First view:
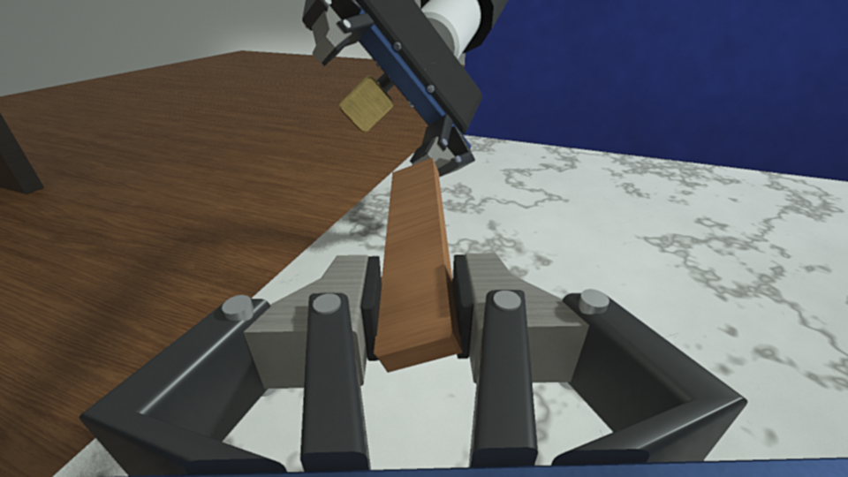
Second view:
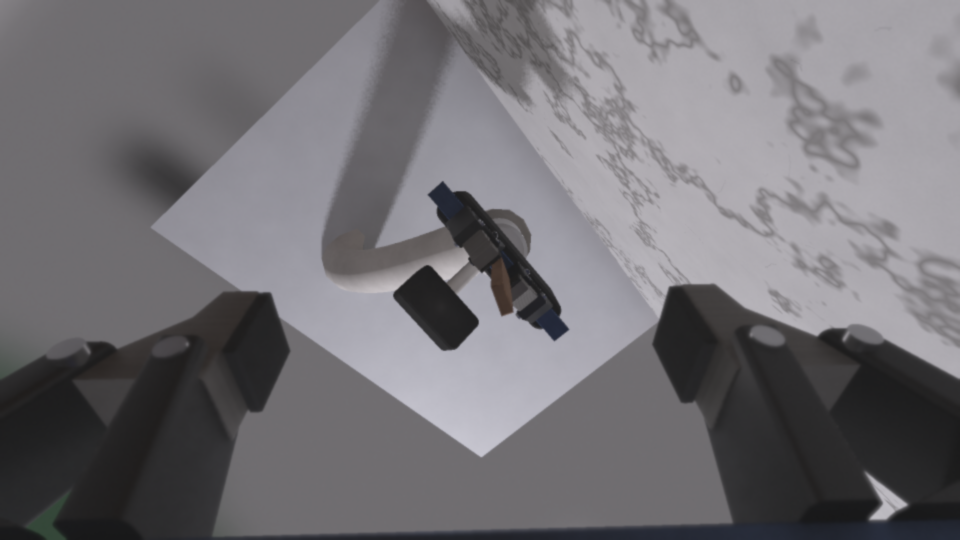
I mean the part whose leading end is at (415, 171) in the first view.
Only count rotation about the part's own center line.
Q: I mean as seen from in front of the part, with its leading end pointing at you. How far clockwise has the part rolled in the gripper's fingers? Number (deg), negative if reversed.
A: 21

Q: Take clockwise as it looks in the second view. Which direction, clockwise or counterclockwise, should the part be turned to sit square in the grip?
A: counterclockwise
